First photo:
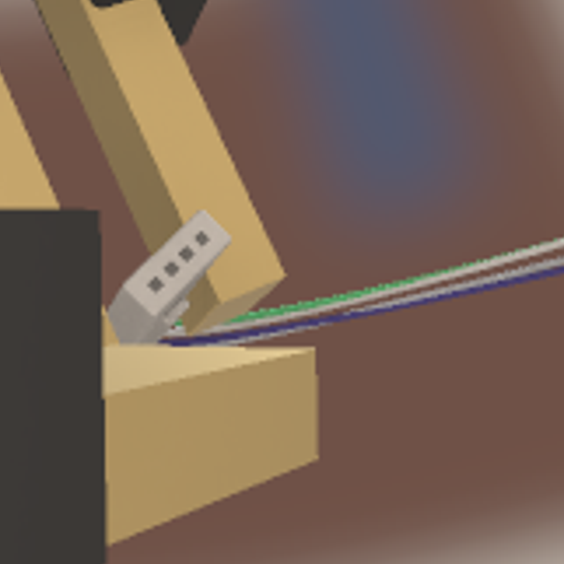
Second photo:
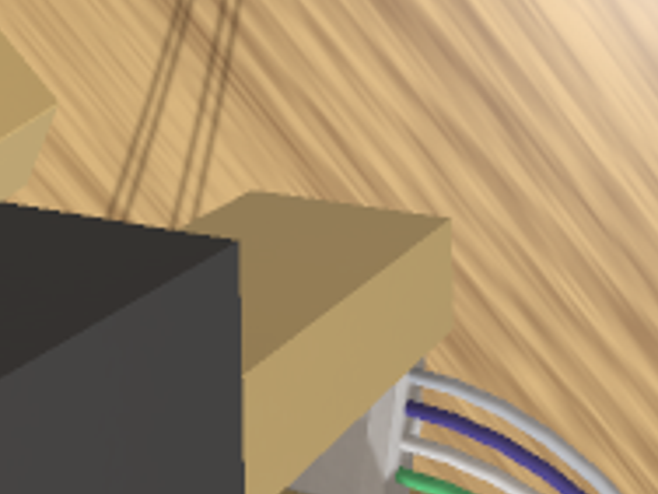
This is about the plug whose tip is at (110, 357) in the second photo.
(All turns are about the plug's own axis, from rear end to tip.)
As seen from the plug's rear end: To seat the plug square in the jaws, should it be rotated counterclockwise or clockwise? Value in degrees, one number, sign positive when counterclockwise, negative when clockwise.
22
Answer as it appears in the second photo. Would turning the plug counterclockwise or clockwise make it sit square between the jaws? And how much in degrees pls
counterclockwise, 22°
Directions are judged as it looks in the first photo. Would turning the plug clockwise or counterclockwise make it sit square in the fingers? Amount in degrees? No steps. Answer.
clockwise, 22°
